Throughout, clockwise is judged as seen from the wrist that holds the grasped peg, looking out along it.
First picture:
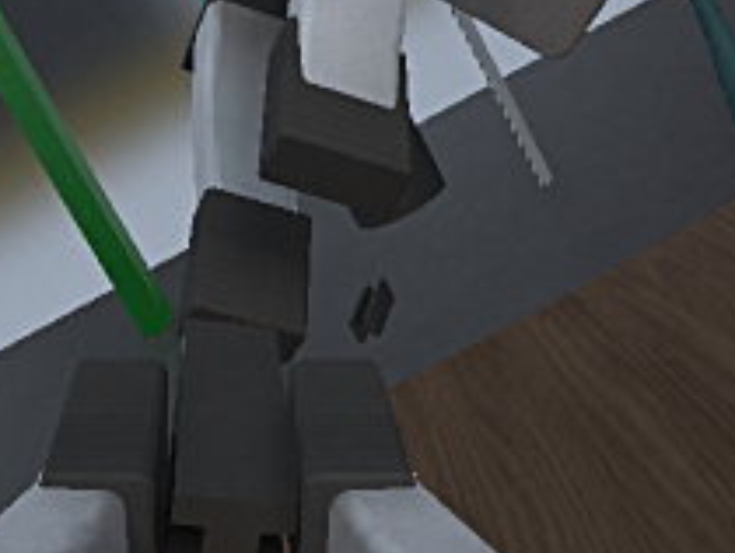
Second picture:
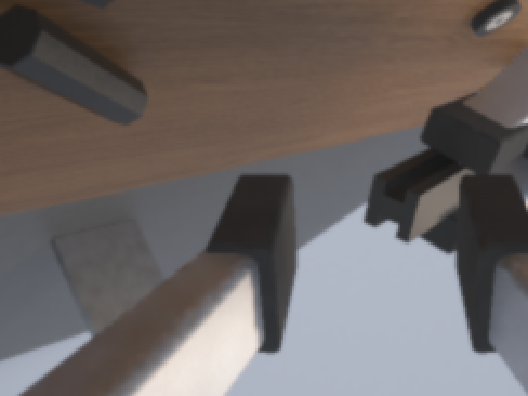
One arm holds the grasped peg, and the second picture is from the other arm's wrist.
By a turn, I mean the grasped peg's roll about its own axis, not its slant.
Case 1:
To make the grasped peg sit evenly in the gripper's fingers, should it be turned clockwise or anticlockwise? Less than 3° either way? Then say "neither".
anticlockwise
